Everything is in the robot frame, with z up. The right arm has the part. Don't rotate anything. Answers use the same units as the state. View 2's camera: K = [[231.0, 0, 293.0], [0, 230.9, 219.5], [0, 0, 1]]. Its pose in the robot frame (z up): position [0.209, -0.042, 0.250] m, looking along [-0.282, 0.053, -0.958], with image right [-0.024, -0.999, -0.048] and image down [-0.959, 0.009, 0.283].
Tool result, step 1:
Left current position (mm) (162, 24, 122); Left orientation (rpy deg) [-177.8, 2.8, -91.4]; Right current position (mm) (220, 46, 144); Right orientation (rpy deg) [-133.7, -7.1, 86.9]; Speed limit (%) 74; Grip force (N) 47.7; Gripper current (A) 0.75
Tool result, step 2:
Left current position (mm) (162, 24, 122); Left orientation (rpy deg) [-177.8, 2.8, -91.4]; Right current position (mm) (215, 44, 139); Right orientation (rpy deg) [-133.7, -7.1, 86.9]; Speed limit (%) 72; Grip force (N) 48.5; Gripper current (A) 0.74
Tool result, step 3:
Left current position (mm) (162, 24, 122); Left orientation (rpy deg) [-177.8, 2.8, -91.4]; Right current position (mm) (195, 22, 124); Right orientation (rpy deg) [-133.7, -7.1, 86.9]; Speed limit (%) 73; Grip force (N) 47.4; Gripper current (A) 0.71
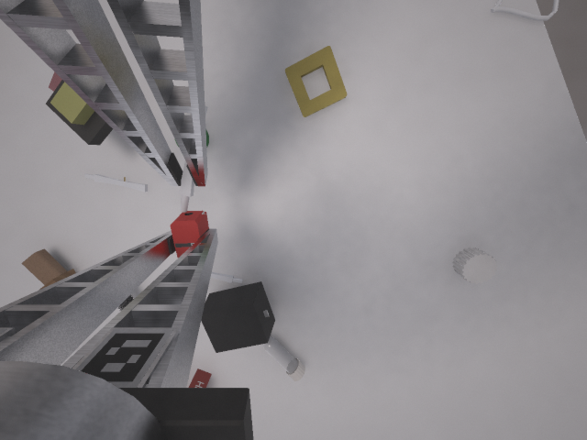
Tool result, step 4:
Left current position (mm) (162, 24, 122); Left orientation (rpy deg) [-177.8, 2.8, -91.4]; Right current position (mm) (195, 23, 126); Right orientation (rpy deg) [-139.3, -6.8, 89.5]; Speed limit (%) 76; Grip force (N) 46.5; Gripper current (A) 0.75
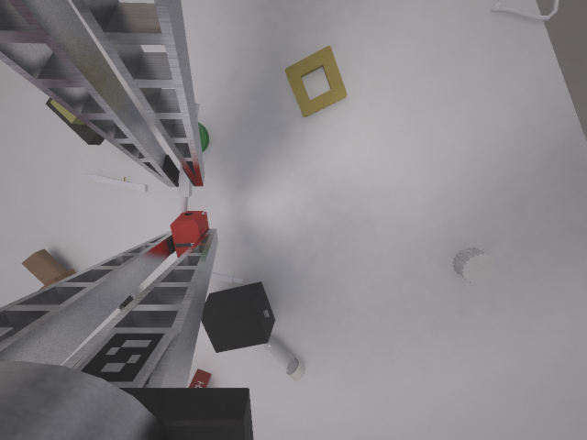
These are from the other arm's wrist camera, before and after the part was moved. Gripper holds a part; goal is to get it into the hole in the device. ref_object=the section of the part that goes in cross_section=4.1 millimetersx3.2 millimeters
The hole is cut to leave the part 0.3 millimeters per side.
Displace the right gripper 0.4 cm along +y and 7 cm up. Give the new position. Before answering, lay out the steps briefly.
Now at (195, 23, 126)
Move by (0, 4, 70)
x: 195 + 0 = 195
y: 23 + 4 = 27
z: 126 + 70 = 196
Final answer: (195, 27, 196)
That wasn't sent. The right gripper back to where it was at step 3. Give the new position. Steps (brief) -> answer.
Now at (195, 23, 126)
Move by (0, -1, -2)
x: 195 + 0 = 195
y: 23 - 1 = 22
z: 126 - 2 = 124
Final answer: (195, 22, 124)
